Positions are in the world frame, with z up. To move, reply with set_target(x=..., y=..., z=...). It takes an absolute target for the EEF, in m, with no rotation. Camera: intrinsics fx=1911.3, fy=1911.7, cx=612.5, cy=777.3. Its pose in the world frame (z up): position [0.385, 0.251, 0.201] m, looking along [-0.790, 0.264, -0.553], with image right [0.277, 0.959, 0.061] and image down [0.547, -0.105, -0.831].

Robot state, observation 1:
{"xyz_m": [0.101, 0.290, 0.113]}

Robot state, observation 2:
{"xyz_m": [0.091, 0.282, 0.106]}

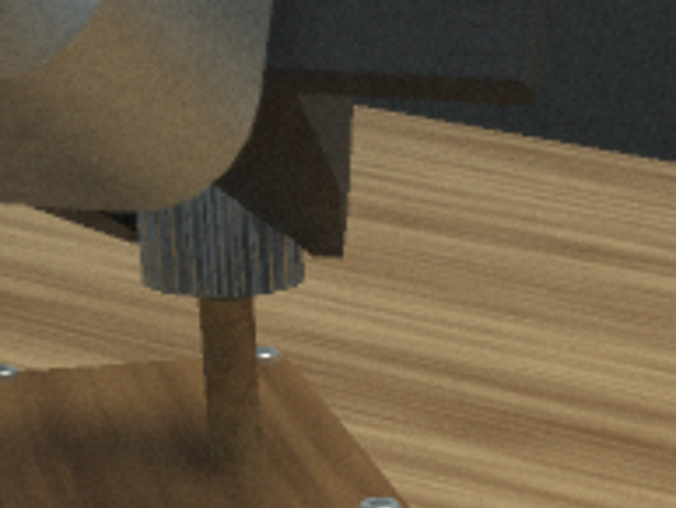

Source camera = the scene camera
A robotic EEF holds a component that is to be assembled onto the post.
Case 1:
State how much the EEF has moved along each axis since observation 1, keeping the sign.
[-0.010, -0.008, -0.007]

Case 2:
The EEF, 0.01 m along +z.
set_target(x=0.091, y=0.282, z=0.116)
